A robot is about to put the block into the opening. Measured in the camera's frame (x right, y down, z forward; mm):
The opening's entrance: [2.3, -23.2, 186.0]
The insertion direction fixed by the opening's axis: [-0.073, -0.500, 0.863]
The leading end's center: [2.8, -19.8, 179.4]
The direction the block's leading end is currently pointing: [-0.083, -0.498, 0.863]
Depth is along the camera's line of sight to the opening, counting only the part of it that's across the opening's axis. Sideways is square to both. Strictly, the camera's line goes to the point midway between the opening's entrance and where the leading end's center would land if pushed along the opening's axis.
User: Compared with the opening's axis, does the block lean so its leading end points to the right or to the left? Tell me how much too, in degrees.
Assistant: 1 deg left
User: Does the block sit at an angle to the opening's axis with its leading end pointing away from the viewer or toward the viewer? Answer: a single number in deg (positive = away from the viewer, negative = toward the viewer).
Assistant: 0
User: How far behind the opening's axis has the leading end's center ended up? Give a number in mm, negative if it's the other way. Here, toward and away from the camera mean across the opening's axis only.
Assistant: -0.3
